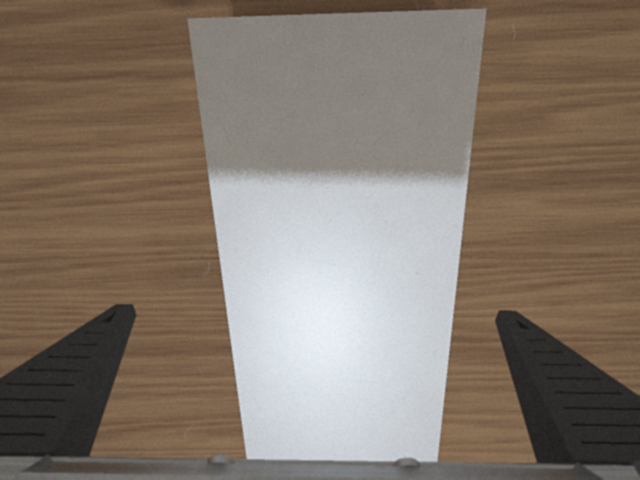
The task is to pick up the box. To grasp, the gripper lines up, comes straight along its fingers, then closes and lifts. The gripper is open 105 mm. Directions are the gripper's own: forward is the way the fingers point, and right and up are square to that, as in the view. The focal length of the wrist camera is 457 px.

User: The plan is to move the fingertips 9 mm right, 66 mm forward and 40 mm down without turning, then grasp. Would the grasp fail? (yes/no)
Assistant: no

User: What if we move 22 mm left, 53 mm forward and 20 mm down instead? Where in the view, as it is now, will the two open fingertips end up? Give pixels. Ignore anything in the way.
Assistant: [135, 241] and [393, 246]

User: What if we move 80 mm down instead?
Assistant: [183, 443] and [444, 447]

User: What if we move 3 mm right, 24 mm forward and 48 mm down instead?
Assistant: [190, 345] and [454, 349]

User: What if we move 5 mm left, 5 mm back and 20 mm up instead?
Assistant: [89, 270] and [502, 277]

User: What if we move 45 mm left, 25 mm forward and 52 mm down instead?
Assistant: [73, 348] and [333, 352]

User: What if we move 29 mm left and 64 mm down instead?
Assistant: [98, 422] and [375, 426]

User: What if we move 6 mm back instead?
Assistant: [127, 326] and [503, 332]
